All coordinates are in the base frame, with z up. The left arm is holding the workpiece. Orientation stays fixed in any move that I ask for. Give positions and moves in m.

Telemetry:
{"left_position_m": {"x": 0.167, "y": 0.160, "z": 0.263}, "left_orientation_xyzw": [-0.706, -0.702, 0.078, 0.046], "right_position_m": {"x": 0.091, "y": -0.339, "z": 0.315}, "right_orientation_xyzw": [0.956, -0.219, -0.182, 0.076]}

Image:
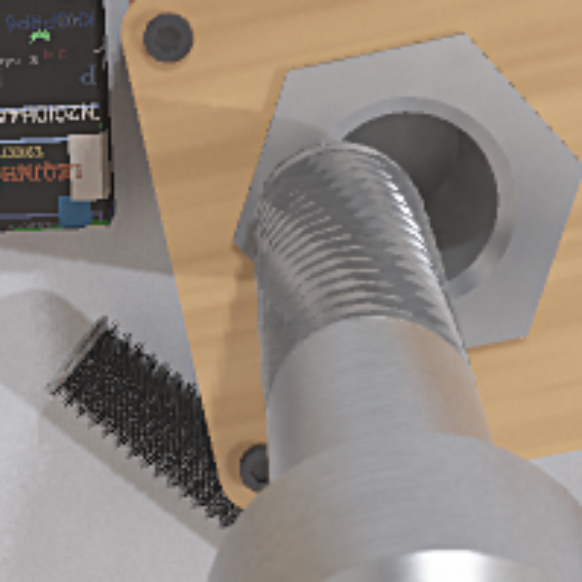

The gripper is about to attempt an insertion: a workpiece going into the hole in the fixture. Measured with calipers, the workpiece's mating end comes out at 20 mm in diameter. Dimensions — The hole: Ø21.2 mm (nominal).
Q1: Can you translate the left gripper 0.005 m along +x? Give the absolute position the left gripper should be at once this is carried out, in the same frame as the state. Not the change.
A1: {"x": 0.172, "y": 0.160, "z": 0.263}
